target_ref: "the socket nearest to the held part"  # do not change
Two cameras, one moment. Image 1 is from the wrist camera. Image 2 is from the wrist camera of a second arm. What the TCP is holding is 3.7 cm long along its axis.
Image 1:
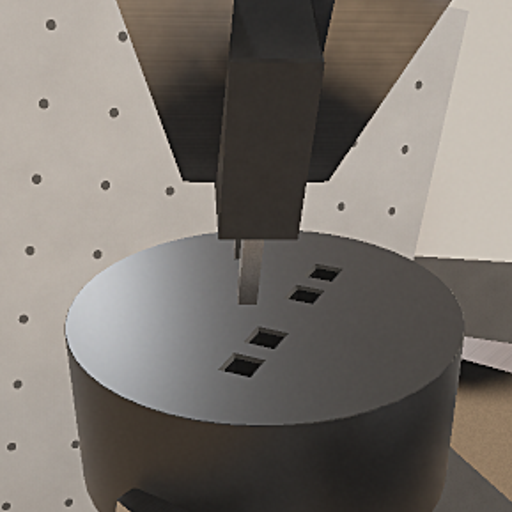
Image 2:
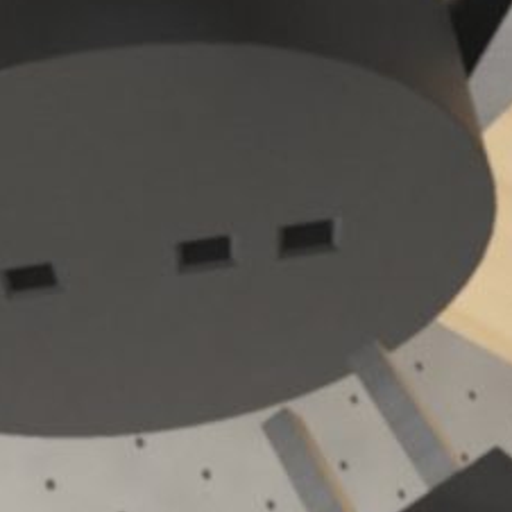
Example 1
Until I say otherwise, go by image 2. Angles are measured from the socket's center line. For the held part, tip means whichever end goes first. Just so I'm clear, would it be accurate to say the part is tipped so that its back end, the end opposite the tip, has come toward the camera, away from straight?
Yes
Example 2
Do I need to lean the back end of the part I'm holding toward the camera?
No.
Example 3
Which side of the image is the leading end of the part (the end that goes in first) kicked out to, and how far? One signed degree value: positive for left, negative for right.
16.1°
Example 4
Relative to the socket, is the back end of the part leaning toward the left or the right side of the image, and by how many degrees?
Toward the right side, 16.1 degrees
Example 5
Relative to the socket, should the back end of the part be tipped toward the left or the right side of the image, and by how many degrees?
Toward the left side, 16.1 degrees
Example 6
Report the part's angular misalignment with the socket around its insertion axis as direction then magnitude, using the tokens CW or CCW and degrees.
CCW 29.5
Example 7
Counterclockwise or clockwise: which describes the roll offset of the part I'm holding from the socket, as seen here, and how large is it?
Counterclockwise, 29.5°.
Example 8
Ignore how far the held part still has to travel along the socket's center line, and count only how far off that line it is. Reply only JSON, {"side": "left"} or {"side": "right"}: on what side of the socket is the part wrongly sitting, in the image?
{"side": "right"}
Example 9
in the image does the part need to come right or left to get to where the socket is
left
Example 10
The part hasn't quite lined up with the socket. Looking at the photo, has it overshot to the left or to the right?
It has overshot to the right.
